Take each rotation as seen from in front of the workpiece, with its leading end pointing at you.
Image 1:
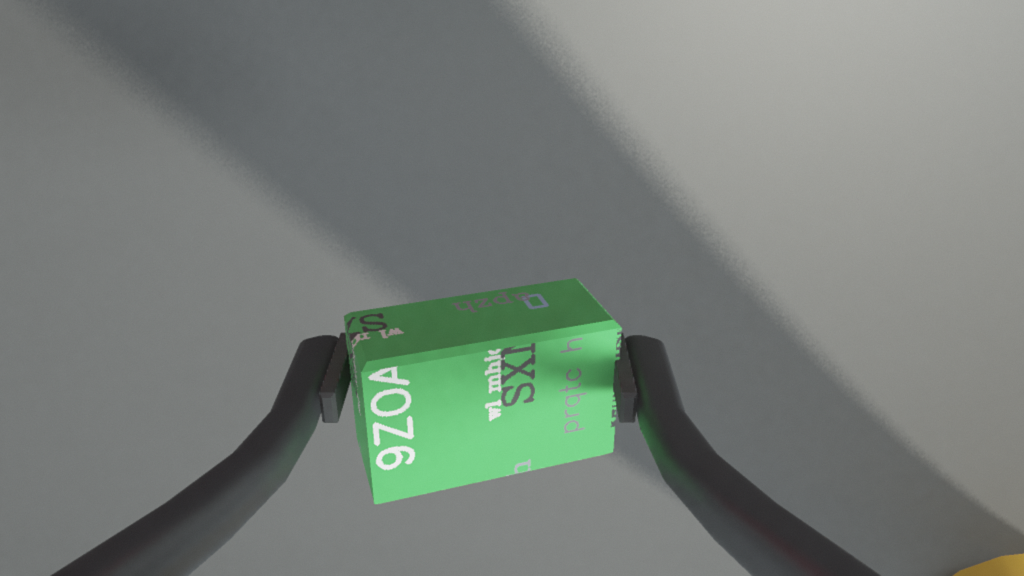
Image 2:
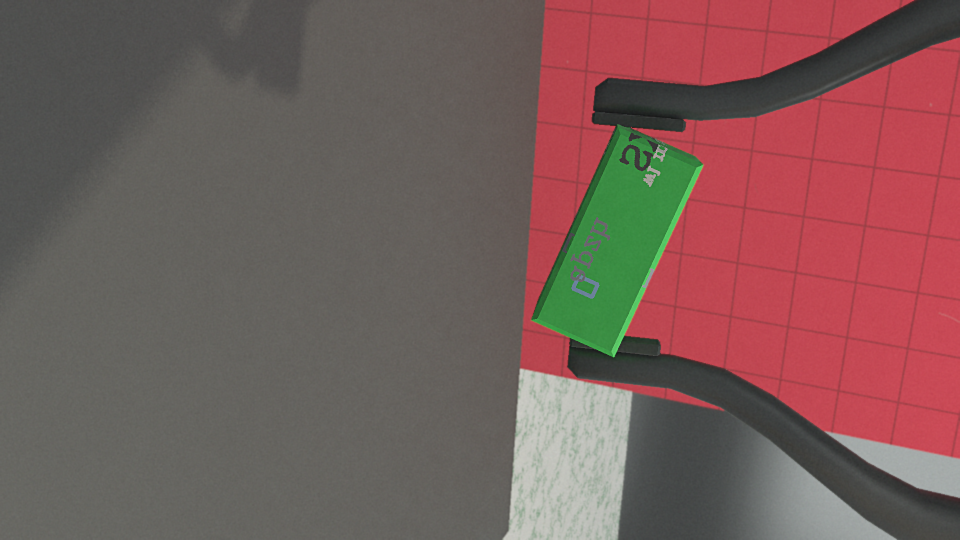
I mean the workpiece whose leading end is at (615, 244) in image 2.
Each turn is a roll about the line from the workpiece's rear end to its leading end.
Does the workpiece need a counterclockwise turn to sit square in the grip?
Yes

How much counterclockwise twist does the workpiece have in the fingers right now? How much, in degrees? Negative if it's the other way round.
-18
